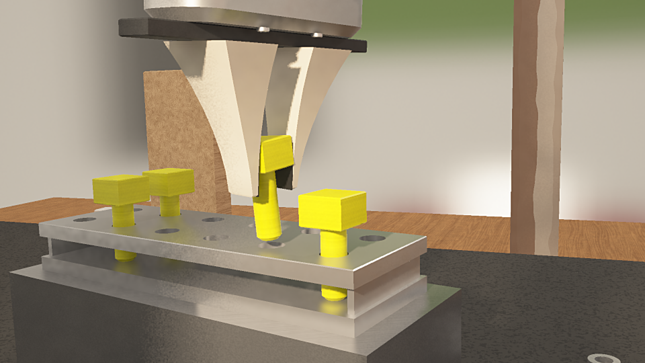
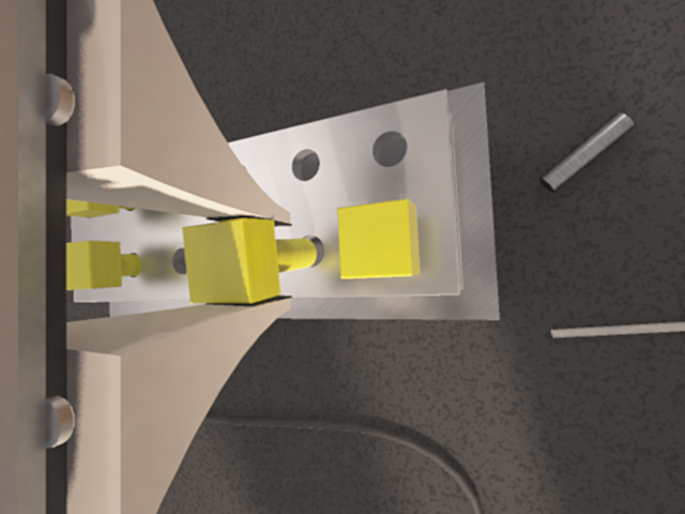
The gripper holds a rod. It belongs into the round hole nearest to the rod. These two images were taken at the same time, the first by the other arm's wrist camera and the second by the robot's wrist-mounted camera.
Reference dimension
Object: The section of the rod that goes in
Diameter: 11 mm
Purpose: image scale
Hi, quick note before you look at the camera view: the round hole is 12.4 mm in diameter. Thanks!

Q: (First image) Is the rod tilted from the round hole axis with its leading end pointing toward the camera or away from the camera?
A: away
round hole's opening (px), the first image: [271, 245]
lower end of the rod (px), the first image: [269, 238]
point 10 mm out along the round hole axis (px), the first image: [270, 223]
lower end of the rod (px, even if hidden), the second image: [305, 252]
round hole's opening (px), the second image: [309, 251]
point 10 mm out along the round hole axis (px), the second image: [296, 250]
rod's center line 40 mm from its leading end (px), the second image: [226, 262]
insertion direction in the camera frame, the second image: [0.38, 0.00, 0.92]
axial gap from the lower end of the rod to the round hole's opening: 3.3 mm
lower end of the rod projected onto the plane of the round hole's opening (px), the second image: [309, 252]
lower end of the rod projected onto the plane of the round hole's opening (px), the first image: [270, 245]
